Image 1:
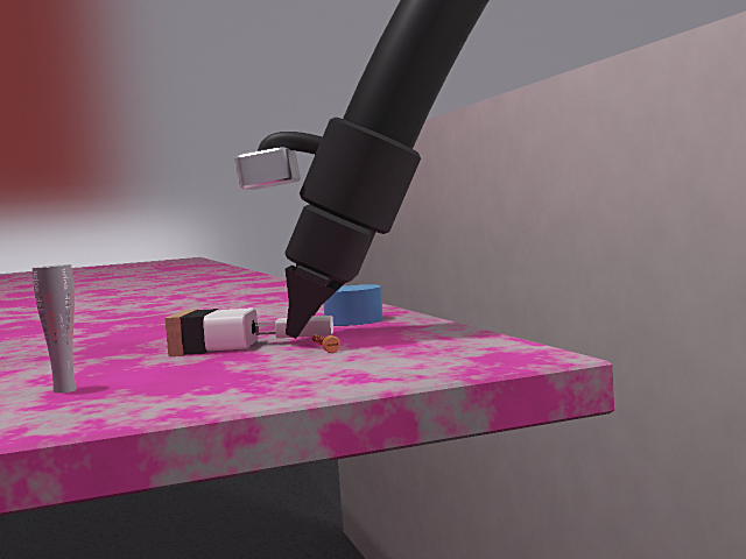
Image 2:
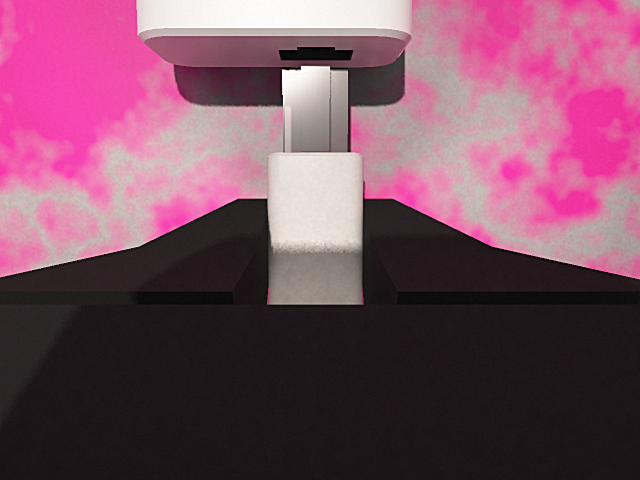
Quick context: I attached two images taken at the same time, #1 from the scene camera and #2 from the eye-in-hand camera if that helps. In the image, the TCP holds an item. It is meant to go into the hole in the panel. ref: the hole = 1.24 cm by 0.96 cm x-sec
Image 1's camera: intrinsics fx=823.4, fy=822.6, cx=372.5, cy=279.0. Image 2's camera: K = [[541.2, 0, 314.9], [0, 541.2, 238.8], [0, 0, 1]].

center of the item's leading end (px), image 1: (257, 329)
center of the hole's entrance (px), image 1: (253, 328)
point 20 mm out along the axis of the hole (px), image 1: (280, 326)
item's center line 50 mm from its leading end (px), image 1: (324, 325)
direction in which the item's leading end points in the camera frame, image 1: [-1.00, 0.07, 0.07]
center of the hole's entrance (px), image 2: (315, 55)
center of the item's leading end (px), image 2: (315, 71)
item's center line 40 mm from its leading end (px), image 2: (315, 286)
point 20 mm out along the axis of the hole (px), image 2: (315, 167)
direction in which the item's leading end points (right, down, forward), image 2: [0.00, -0.99, -0.11]
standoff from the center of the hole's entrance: 2.6 mm
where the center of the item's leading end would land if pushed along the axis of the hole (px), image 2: (315, 56)
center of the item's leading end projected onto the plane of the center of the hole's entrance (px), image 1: (253, 329)
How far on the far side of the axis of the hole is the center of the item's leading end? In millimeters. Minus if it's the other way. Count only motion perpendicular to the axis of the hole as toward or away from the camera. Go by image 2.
1.1
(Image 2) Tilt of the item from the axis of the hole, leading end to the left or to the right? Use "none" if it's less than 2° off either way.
none
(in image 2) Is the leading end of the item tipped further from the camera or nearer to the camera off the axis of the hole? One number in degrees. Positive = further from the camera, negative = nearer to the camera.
0.0
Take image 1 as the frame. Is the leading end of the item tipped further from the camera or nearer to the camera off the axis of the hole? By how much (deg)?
0.0°
